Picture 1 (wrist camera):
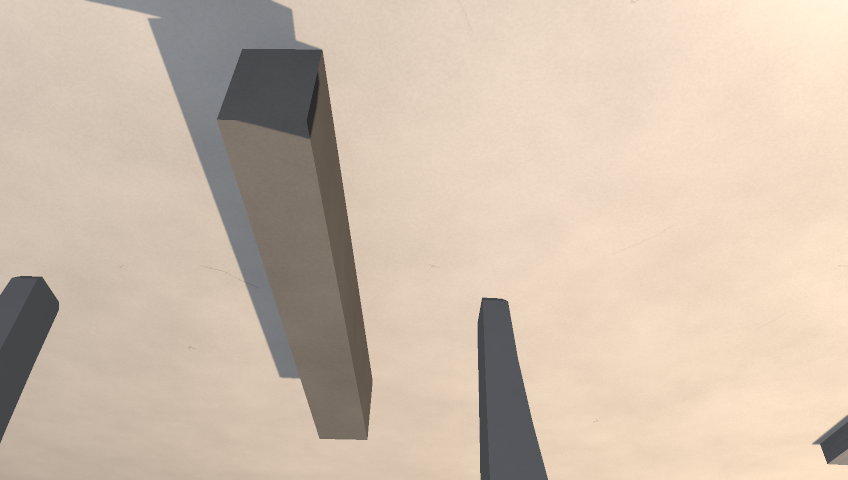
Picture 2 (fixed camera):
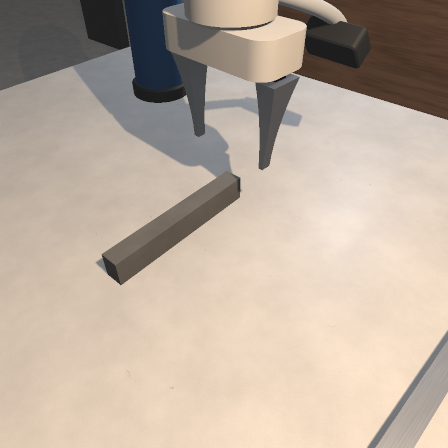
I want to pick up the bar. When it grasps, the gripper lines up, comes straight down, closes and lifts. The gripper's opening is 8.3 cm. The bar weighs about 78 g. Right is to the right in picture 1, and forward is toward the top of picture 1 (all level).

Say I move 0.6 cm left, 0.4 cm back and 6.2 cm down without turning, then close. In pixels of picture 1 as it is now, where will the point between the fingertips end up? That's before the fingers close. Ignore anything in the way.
(291, 111)

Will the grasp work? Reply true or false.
true

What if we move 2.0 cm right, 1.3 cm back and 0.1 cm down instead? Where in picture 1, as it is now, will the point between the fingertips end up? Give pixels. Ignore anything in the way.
(373, 333)

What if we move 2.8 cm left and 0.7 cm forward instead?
(112, 275)

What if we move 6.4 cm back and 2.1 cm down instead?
(319, 368)
